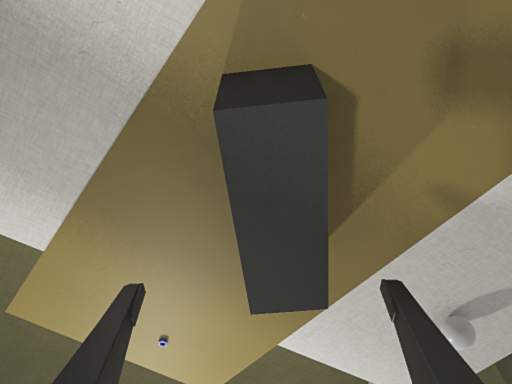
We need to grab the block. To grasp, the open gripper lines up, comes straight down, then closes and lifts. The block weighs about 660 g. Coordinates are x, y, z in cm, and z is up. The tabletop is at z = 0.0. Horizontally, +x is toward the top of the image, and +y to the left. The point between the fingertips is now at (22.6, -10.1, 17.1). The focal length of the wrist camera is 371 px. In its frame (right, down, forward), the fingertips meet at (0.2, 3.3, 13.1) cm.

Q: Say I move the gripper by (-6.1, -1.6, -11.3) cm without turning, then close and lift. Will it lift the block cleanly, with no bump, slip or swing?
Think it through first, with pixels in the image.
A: Open fingertips: (222, 222) and (342, 220)
Their height above the table: 5.8 cm
Way in: clear.
The fingers overlap it by 1.0 cm from their tips.
Width at the pads: 6.2 cm
Once gripped, the pads press on it about 5° from head-on.
Weight: about 660 g
Center of mass: (278, 198), 0.3 cm horizontally from the middle of where it's gripped
The pads can hold that.
Answer: Yes.

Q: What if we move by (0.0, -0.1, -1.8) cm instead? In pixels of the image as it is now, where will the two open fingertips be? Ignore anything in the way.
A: (158, 251) and (369, 247)

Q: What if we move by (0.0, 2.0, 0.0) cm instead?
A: (87, 287) and (322, 283)

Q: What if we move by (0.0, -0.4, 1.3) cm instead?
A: (148, 317) and (405, 313)
